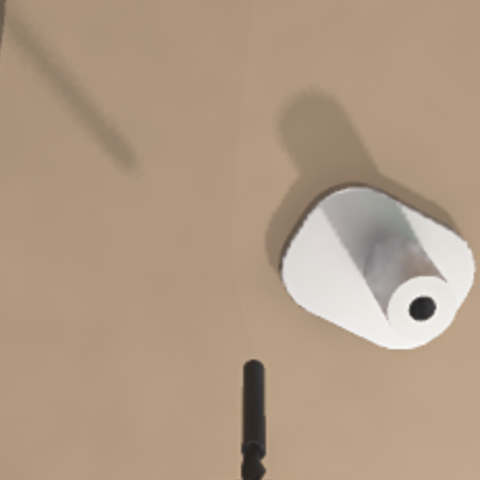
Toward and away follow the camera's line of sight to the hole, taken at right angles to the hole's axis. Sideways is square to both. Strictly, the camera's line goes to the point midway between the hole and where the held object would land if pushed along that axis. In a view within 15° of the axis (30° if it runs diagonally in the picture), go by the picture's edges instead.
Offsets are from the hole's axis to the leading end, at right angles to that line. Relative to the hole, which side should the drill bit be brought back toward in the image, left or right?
Right
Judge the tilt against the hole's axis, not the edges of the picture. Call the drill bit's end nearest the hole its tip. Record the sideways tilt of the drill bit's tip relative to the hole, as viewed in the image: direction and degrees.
Right, 8°
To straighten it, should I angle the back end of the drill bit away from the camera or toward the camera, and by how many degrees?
Away from the camera, 5 degrees
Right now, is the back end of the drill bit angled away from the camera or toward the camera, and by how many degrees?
Toward the camera, 5 degrees
